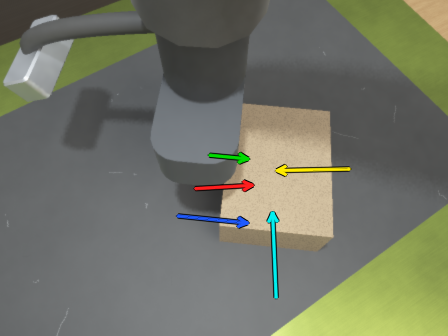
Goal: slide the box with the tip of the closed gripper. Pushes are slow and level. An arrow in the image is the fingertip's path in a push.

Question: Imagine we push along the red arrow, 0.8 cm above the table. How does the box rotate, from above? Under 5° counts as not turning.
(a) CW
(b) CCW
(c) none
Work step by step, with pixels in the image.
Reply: The push goes from [195, 188] to [252, 185].
In the image, it goes mostly right.
The center of mass is at [274, 176]. Projected to the push's height, it's at [272, 184].
The push's line passes through the center of mass.
Pushing right, through the center of mass, slides it with almost no turn.
Answer: c
